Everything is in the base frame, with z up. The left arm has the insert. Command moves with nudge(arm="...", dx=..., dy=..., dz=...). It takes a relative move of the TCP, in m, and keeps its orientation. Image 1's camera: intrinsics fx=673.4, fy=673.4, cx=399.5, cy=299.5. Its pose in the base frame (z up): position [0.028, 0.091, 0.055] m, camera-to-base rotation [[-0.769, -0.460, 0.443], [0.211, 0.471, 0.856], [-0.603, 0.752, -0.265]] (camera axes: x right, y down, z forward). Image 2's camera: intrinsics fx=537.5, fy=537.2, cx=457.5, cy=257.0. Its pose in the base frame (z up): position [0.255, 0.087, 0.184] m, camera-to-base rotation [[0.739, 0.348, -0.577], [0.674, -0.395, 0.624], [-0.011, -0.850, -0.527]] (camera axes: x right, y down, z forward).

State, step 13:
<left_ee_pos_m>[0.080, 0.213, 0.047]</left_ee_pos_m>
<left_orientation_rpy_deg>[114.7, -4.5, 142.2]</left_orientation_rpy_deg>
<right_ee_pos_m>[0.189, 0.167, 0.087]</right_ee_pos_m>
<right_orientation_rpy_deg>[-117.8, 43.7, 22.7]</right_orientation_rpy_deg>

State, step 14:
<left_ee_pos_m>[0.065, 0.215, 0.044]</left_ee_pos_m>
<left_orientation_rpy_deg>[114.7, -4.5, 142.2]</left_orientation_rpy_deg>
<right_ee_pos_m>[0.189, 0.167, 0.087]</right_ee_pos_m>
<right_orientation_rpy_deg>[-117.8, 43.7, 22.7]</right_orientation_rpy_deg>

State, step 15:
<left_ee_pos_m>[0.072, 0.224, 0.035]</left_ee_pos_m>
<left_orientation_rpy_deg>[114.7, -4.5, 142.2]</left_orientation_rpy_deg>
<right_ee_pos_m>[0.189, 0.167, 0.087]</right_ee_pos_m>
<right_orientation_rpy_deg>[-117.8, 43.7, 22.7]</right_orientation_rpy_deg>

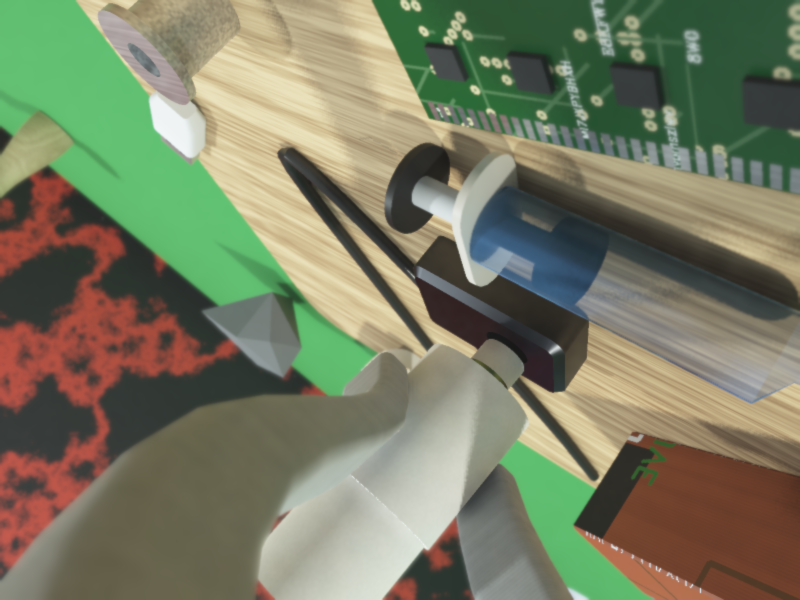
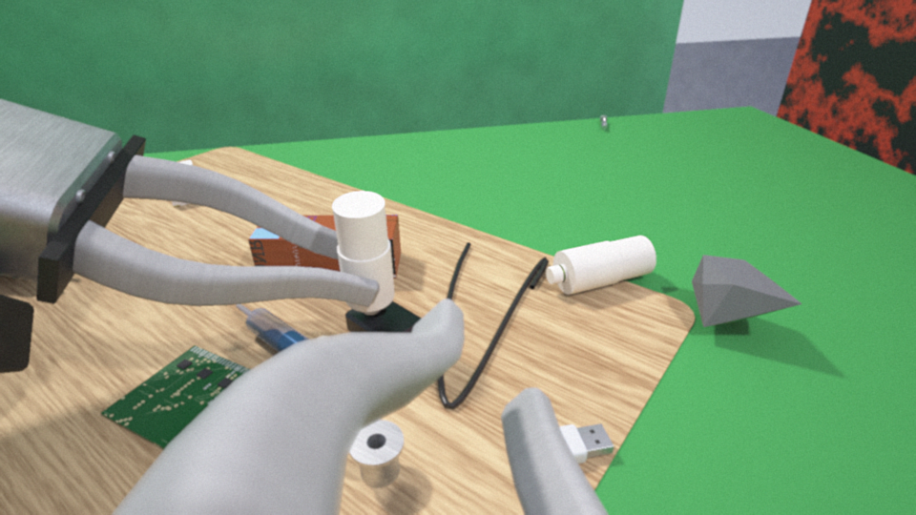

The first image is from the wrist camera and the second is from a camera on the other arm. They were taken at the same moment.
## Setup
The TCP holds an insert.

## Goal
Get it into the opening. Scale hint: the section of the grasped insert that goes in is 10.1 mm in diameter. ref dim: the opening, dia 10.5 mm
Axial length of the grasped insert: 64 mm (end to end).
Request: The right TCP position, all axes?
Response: [0.189, 0.167, 0.087]
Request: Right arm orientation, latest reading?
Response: [-117.8, 43.7, 22.7]
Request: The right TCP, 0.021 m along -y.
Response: nudge(arm="right", dx=0.000, dy=-0.021, dz=0.000)
